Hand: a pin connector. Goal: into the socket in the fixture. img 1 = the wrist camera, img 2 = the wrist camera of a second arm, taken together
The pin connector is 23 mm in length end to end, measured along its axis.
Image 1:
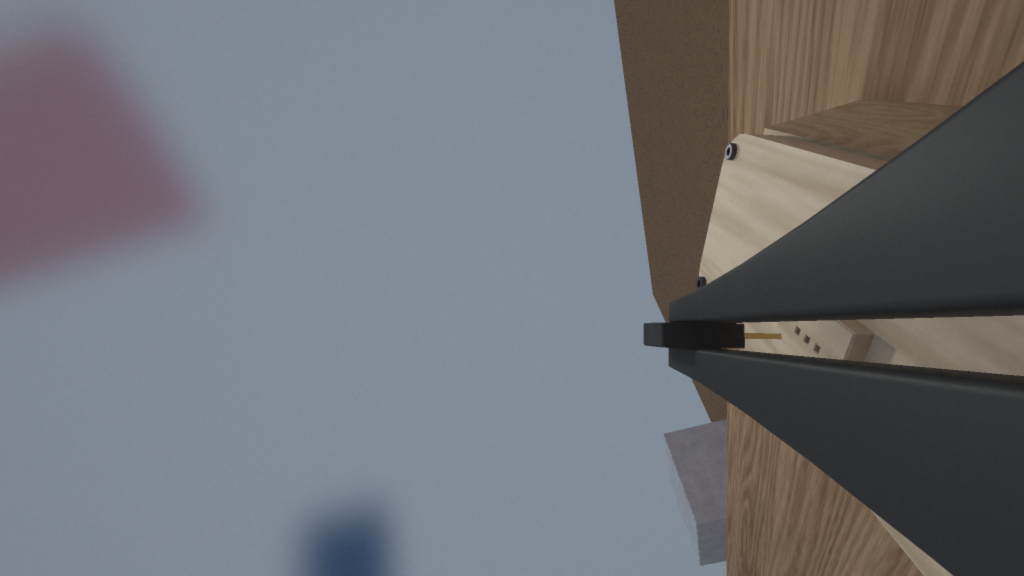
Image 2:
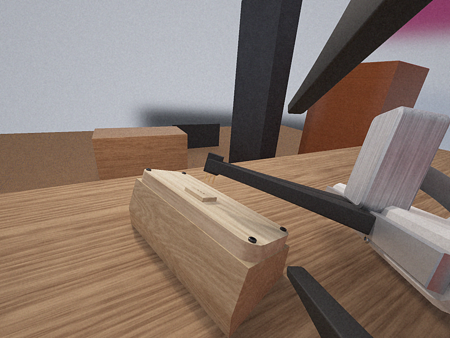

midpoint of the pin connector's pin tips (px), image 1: (769, 336)
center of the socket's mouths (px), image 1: (806, 339)
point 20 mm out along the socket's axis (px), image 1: (705, 335)
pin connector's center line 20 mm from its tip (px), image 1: (665, 334)
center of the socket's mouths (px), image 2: (201, 191)
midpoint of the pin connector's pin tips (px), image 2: (208, 182)
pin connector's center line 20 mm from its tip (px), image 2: (215, 157)
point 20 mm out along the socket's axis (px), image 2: (208, 167)
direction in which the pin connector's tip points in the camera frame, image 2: [-0.30, 0.94, 0.17]
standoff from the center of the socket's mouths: 9.0 mm
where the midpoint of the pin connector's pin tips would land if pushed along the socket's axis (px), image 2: (204, 193)
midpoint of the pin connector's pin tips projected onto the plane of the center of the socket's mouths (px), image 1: (816, 338)
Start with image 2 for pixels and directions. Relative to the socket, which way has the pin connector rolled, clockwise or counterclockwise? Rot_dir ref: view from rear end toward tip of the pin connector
counterclockwise
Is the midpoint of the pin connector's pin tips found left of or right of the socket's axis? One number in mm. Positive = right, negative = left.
+3.0
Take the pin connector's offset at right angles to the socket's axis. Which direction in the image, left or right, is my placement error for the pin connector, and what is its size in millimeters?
Right, 3.0 mm
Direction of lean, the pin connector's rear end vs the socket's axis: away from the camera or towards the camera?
towards
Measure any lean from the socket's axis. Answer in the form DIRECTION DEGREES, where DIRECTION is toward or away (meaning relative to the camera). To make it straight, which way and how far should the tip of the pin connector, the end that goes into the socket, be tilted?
toward 2
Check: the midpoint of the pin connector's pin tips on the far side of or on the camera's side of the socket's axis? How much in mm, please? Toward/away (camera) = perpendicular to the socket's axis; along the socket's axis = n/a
camera's side, 0.4 mm
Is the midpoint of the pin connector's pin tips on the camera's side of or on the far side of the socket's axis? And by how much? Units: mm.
camera's side, 0.4 mm
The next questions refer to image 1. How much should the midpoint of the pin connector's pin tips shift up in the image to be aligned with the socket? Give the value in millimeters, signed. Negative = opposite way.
-0.4
